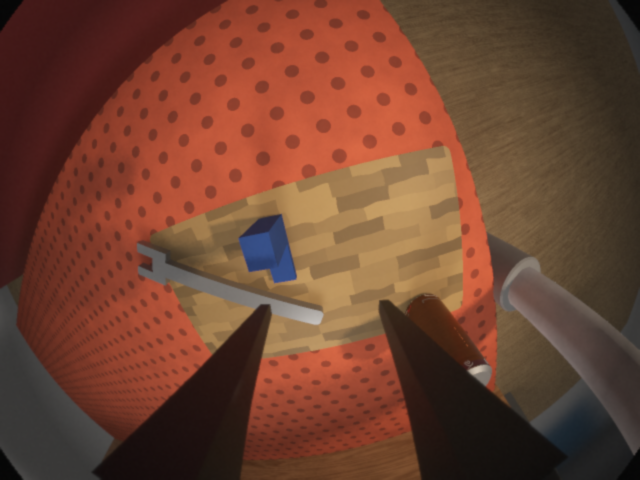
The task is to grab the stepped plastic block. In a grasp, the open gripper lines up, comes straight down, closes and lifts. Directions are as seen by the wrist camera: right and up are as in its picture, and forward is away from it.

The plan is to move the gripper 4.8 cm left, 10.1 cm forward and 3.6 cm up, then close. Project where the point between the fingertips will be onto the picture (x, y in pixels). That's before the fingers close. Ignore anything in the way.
[268, 234]

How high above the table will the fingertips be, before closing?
3.8 cm

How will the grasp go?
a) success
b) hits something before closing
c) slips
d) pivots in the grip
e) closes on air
a
